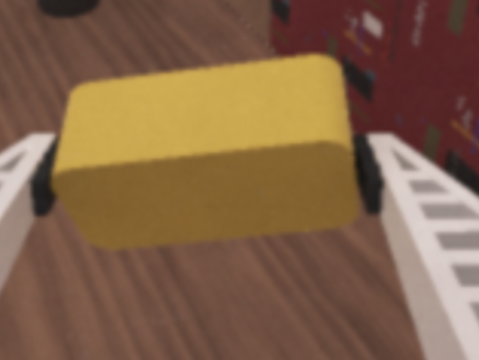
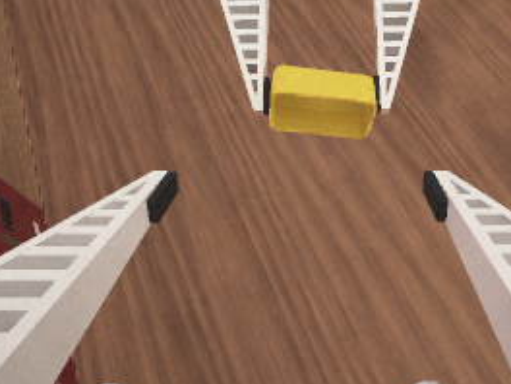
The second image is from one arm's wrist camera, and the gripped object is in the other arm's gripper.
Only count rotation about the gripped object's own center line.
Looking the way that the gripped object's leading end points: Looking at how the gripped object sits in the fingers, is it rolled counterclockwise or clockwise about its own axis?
Counterclockwise

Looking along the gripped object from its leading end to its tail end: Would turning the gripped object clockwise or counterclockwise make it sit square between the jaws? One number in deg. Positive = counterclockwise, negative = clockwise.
10

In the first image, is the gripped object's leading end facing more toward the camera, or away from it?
Away
